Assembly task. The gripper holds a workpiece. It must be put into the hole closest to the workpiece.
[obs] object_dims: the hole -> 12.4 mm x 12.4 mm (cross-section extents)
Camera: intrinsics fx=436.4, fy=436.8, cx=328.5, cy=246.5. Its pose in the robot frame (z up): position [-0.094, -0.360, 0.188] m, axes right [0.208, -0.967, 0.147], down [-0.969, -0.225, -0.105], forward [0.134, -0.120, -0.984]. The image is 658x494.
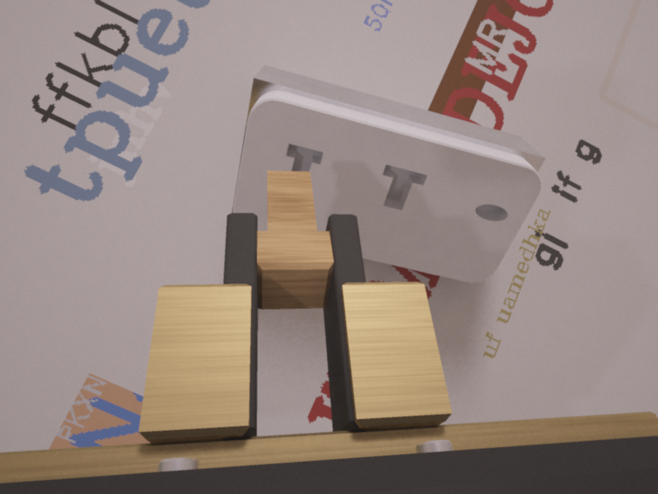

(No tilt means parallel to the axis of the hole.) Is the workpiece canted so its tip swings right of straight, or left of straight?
Left
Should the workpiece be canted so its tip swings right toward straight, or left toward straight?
Right
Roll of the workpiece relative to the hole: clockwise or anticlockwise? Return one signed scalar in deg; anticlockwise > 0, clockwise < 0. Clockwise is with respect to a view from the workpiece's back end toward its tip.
9
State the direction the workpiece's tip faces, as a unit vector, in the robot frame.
[0.77, 0.18, -0.61]
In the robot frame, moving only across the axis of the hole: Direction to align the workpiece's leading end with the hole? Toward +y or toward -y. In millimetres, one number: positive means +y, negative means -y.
-3.0
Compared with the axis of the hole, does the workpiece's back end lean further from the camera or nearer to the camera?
further
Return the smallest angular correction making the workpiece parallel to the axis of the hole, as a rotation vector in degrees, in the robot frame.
[-8, 13, -6]
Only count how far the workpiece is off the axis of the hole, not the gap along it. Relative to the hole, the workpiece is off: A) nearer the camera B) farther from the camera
A
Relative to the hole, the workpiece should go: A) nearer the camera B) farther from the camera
B
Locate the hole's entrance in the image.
(302, 164)
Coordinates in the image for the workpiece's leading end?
(288, 188)
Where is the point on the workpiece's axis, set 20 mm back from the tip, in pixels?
(291, 242)
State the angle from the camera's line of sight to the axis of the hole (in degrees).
21°
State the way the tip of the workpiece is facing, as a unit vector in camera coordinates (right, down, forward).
[-0.10, -0.72, 0.69]
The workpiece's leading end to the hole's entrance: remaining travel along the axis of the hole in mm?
41.9 mm
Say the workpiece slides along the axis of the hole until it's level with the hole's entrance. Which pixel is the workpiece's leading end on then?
(299, 138)
